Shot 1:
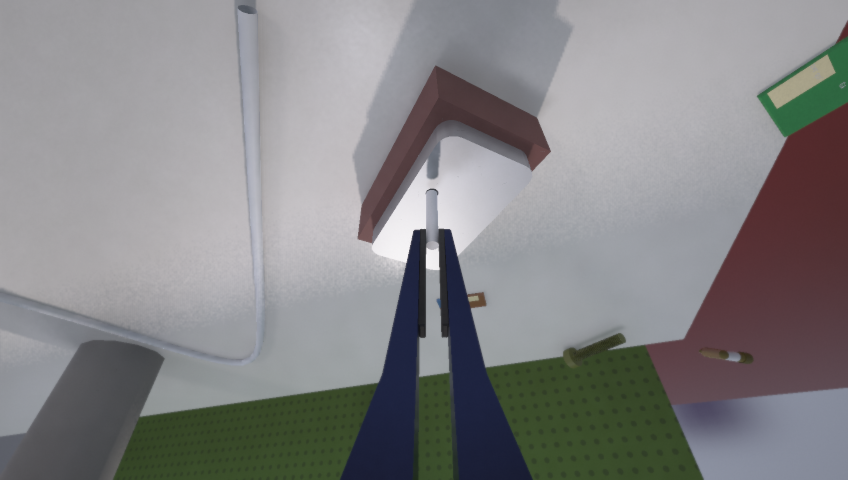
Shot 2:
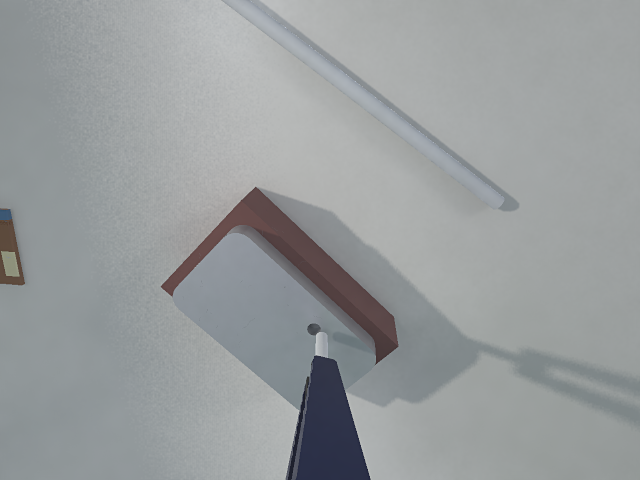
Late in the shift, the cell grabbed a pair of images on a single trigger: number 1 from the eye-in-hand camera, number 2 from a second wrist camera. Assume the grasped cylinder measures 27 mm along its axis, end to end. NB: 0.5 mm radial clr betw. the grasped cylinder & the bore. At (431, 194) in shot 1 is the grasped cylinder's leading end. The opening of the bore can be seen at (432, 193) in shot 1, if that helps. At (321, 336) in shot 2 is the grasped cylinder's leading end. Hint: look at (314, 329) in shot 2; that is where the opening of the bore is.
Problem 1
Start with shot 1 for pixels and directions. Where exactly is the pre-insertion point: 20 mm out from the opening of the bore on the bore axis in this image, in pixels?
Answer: (434, 230)

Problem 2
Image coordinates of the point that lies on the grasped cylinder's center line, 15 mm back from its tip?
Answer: (432, 220)

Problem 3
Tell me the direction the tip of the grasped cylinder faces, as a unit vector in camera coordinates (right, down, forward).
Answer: [0.01, -0.72, 0.69]

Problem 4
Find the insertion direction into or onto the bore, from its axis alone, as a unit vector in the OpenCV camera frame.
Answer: [-0.02, -0.78, 0.63]

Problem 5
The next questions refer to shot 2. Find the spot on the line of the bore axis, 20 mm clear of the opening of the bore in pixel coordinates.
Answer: (308, 360)

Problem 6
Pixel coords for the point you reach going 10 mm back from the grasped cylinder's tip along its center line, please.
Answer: (321, 352)

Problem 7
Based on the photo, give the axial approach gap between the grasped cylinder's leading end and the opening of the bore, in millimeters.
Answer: 4

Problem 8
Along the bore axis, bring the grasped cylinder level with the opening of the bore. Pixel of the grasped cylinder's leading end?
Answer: (322, 331)

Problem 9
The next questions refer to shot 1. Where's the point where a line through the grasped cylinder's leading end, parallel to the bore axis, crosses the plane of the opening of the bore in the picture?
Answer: (431, 187)

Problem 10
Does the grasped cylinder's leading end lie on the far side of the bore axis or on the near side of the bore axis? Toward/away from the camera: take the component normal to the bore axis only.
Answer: Near side

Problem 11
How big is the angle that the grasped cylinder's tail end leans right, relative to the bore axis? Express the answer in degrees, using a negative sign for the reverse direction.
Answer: -2

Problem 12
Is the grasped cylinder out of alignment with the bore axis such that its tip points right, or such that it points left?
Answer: Right

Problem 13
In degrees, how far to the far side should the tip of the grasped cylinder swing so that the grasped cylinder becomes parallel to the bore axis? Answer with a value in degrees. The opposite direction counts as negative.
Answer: -5

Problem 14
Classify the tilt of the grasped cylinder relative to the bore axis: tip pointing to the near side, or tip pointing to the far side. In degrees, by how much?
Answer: 5 degrees to the far side
